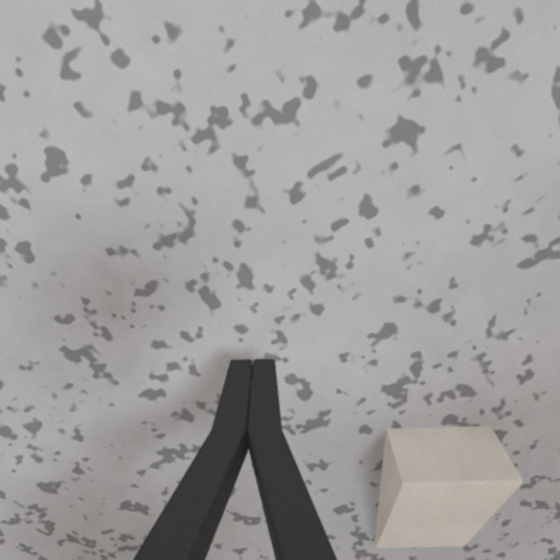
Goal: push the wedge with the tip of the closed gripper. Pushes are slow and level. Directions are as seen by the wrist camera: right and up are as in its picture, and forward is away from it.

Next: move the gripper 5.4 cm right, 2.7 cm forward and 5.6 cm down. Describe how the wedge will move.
It slides along with almost no turn.

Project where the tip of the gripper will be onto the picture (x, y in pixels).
(404, 508)

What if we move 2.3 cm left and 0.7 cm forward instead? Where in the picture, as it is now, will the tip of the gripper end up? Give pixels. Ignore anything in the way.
(182, 366)

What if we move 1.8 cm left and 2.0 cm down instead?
(193, 437)

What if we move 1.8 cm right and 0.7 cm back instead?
(316, 377)

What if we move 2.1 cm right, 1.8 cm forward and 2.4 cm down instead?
(318, 429)

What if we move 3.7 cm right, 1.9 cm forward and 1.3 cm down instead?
(363, 395)

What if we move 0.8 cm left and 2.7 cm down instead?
(227, 461)
